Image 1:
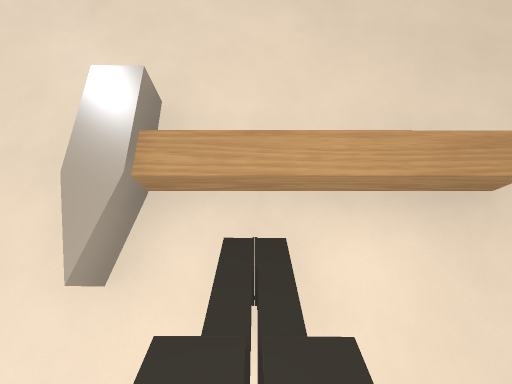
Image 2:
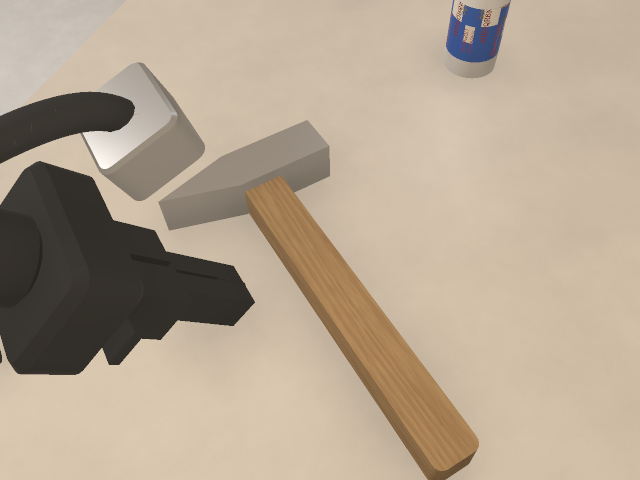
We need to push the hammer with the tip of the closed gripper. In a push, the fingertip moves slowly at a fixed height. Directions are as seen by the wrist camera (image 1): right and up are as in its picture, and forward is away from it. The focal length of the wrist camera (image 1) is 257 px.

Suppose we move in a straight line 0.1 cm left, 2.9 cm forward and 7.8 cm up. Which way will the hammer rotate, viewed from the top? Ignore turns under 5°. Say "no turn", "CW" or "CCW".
CCW

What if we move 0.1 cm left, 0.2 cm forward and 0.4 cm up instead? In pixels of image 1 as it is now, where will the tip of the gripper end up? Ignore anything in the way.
(253, 247)

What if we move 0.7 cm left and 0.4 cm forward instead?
(241, 254)

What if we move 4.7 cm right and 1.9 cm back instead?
(372, 267)
